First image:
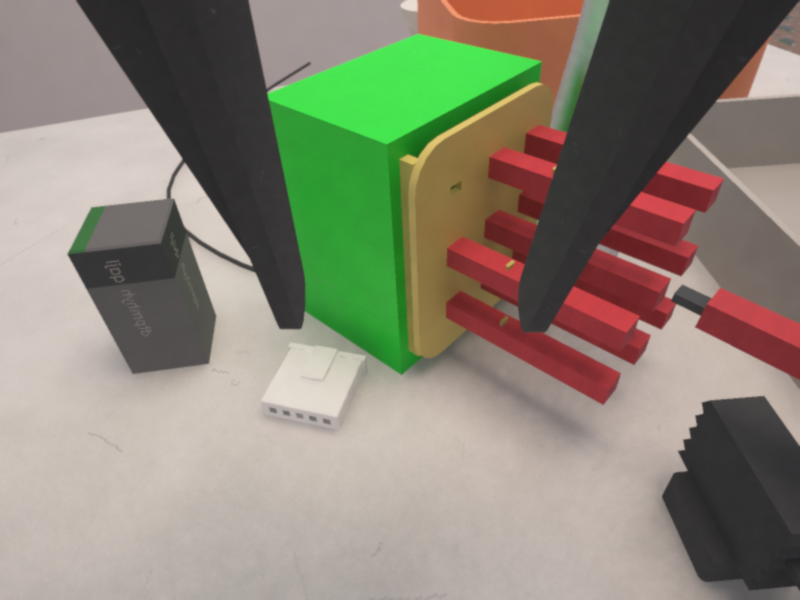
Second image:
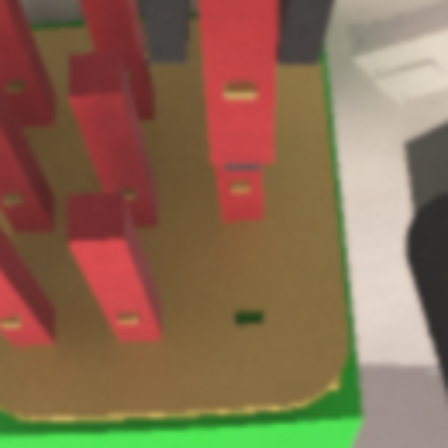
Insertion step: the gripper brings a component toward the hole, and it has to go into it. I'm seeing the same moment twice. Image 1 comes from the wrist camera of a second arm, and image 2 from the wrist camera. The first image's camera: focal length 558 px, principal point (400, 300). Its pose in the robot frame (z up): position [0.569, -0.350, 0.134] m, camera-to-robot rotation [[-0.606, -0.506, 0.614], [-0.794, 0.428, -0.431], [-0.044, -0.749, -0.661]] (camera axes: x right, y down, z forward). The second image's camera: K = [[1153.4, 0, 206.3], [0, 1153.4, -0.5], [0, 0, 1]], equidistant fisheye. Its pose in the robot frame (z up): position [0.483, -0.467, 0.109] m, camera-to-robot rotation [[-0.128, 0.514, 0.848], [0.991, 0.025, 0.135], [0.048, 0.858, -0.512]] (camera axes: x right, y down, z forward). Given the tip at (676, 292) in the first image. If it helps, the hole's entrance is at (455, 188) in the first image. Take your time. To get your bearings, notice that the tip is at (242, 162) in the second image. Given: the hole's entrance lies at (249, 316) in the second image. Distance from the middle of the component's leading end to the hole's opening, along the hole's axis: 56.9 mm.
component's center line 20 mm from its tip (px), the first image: (781, 343)
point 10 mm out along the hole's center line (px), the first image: (488, 201)
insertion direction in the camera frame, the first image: [-0.74, -0.42, 0.52]
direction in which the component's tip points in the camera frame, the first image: [-0.73, -0.47, 0.50]
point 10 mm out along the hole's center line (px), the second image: (247, 299)
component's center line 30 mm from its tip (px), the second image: (238, 23)
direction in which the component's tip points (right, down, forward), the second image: [0.04, 0.56, 0.83]
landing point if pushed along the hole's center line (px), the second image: (252, 296)
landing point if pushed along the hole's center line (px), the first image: (454, 201)
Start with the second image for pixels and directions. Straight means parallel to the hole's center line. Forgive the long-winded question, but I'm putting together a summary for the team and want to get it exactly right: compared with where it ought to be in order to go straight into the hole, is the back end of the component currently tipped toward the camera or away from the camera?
Away
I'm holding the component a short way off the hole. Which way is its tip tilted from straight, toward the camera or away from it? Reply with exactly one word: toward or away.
toward
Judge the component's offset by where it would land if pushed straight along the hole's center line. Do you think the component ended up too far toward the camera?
No
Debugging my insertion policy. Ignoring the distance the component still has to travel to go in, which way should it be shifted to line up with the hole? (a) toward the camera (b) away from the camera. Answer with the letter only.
a
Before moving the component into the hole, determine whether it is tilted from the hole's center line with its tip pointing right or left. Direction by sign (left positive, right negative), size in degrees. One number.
+1
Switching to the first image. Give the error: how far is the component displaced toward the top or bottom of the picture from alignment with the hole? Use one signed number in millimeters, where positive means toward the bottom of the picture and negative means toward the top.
+3.0 mm
